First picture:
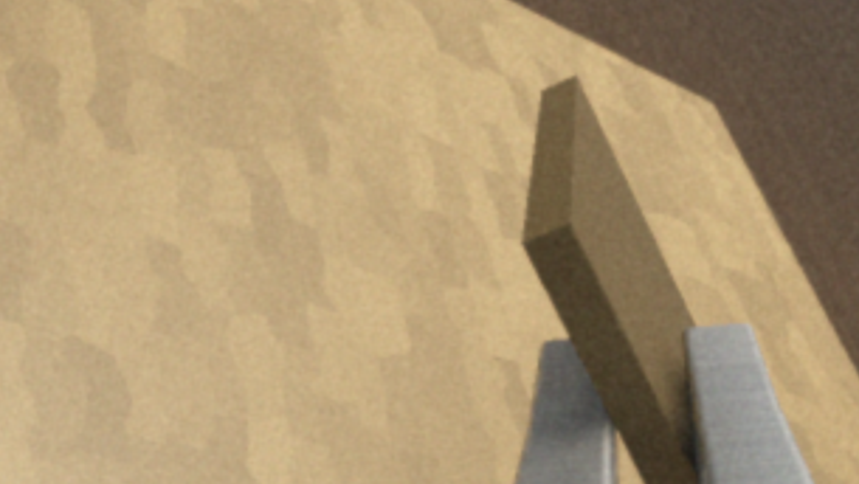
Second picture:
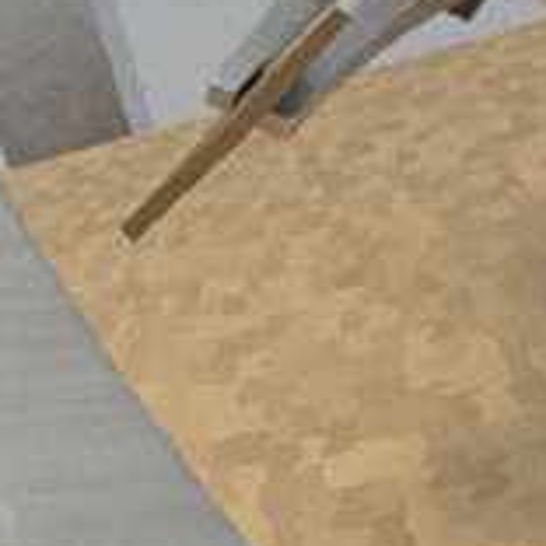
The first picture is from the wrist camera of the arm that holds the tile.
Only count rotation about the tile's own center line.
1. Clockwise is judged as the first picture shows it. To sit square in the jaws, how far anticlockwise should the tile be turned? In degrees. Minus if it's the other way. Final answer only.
-20
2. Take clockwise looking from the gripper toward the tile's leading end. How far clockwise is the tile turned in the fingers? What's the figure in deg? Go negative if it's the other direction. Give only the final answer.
-20
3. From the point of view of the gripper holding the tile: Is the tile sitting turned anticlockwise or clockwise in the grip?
Anticlockwise
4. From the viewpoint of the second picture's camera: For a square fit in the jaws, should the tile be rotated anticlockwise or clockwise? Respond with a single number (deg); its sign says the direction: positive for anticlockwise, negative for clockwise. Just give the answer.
+20
